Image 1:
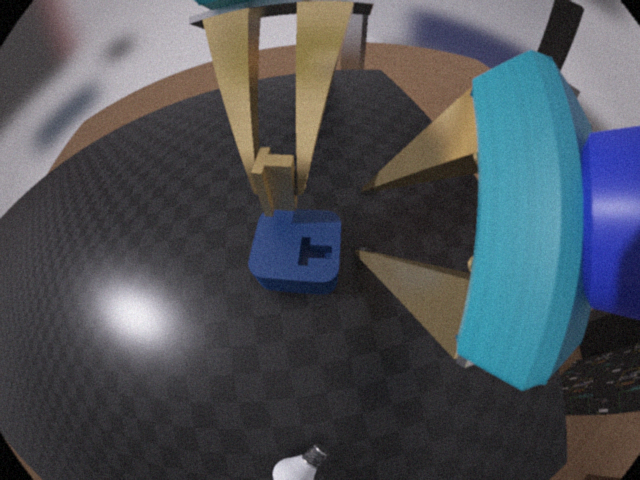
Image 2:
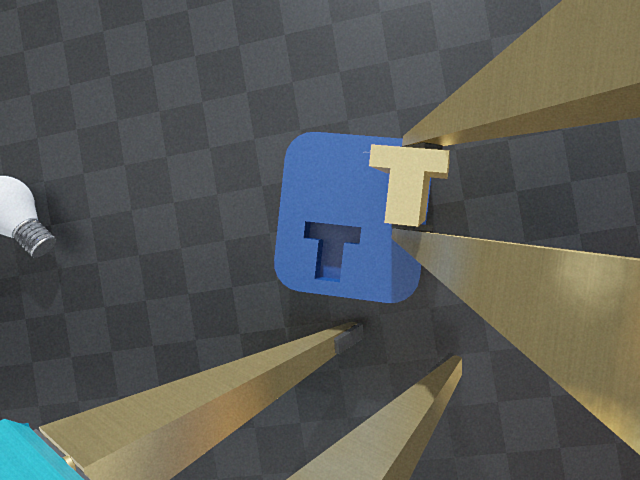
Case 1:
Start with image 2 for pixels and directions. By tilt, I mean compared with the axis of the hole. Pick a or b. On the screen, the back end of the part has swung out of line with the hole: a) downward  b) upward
a
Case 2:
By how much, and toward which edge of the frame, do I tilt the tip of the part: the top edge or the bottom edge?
3° toward the bottom edge
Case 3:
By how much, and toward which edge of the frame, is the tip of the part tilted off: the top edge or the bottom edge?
3° toward the top edge
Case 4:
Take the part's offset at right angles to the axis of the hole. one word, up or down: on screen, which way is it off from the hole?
up
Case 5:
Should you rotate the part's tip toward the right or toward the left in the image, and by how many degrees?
Toward the left, 3°
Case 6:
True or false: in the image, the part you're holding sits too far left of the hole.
False
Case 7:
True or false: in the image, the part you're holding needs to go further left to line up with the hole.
True
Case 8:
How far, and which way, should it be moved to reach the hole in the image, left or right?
34.3 mm left
